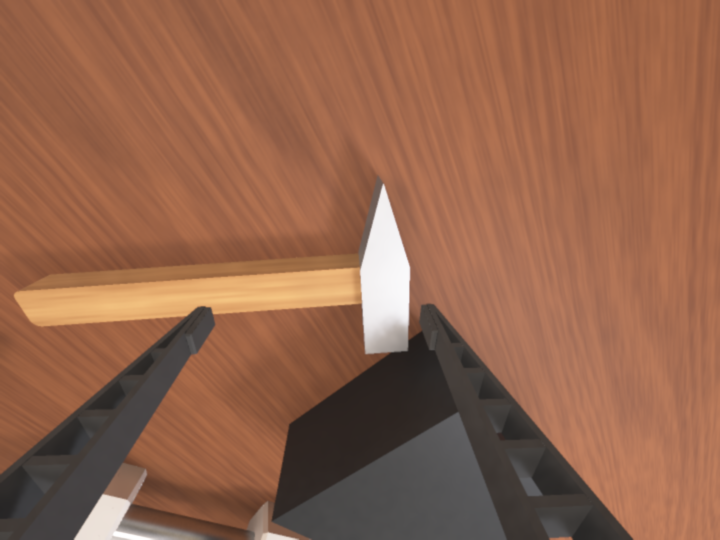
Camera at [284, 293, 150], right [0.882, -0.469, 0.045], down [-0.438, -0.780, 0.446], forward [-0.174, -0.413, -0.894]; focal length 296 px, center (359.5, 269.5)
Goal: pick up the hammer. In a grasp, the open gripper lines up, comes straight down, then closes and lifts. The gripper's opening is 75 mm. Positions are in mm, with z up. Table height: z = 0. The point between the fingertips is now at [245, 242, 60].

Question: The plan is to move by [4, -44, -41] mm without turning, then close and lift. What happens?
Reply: It's held firmly, and lifts cleanly.

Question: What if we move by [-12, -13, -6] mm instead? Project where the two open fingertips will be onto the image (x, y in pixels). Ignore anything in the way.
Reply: [218, 342] and [402, 339]

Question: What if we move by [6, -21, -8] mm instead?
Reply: [267, 334] and [447, 331]

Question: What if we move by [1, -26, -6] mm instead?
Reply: [264, 351] and [443, 348]
